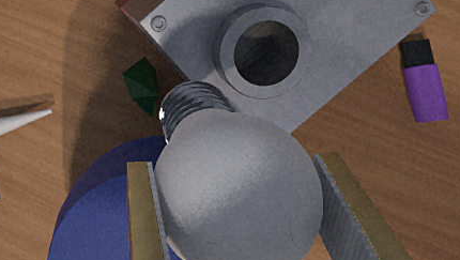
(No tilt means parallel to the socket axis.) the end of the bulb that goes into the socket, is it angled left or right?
right
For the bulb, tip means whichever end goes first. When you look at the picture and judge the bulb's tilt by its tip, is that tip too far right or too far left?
The tip is too far right.
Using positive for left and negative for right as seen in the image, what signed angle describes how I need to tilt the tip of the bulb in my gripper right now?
4°
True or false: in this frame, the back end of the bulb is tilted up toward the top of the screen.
False
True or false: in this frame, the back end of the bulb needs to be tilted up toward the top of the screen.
True
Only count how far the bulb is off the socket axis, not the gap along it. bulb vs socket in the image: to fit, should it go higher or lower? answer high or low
high
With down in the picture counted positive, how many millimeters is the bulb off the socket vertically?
17 mm
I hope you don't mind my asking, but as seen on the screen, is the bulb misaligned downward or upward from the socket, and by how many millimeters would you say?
Downward, 17 mm
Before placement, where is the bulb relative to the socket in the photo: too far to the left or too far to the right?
It's too far to the left.
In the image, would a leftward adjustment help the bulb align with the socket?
No
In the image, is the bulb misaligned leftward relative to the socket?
Yes
